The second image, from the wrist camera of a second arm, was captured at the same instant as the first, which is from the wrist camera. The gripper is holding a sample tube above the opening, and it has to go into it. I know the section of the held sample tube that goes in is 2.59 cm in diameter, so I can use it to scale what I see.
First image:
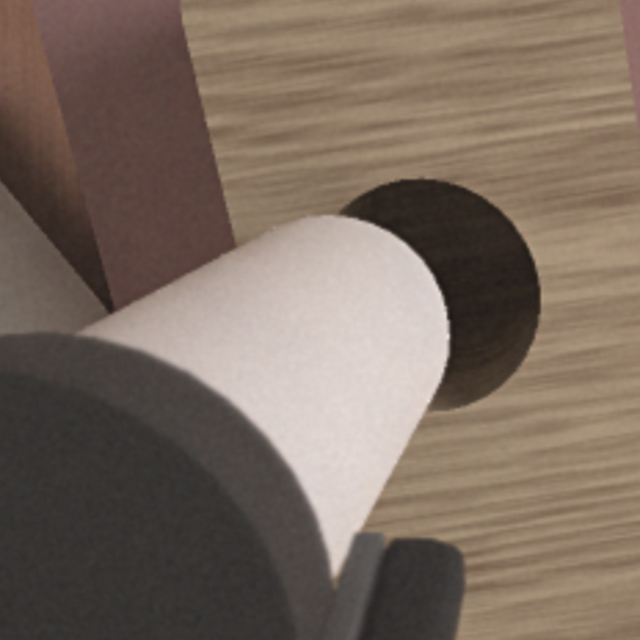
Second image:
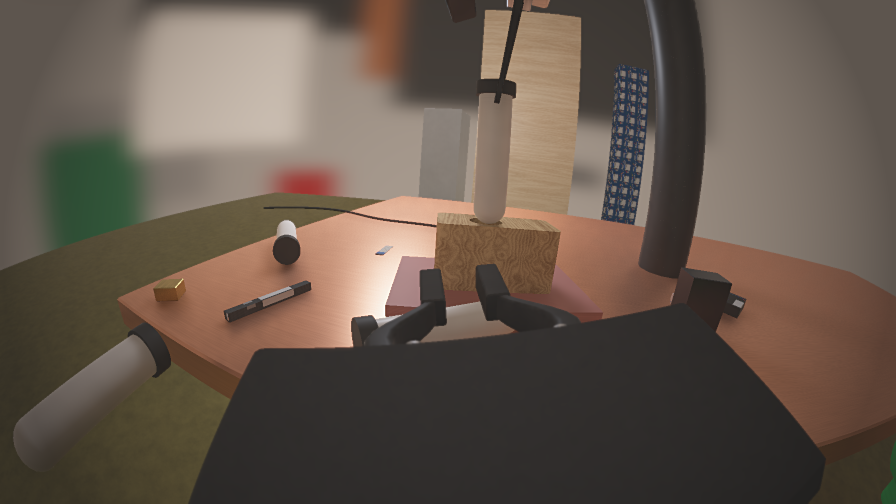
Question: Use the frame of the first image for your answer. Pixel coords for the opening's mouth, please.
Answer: (424, 298)
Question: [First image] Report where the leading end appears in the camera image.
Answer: (352, 315)
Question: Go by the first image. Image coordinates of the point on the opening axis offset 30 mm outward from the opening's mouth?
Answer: (395, 350)
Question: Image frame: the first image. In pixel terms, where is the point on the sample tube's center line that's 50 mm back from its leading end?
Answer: (262, 404)
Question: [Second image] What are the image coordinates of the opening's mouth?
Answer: (486, 221)
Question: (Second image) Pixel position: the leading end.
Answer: (488, 223)
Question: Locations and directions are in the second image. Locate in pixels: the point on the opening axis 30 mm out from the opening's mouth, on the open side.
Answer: (489, 185)
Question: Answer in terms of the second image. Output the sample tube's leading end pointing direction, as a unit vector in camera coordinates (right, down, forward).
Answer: [-0.04, 0.95, 0.30]
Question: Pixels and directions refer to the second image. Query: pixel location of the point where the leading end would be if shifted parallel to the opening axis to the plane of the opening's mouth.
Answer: (488, 223)
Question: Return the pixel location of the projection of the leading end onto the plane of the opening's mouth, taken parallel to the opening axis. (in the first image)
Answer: (352, 314)
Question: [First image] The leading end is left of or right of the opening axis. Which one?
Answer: left
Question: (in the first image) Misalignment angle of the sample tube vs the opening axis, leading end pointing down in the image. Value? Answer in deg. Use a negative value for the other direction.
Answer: 1
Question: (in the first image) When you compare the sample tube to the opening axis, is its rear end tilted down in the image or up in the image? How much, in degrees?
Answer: up, 1 degree
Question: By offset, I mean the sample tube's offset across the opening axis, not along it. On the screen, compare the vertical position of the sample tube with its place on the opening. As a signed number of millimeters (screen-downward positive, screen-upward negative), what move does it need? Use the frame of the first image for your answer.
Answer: -1.9 mm
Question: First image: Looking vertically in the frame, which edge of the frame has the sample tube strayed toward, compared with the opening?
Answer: The bottom edge
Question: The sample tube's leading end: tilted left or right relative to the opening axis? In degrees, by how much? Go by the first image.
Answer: right, 1 degree
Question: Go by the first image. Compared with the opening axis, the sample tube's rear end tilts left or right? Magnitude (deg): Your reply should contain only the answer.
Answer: left, 1 degree
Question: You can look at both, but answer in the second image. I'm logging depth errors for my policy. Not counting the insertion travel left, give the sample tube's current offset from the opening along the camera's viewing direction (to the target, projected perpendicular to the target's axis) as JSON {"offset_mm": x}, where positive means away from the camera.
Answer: {"offset_mm": -8.7}
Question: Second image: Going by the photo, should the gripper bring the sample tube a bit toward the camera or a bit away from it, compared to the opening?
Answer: A bit away from the camera, 8.7 mm.
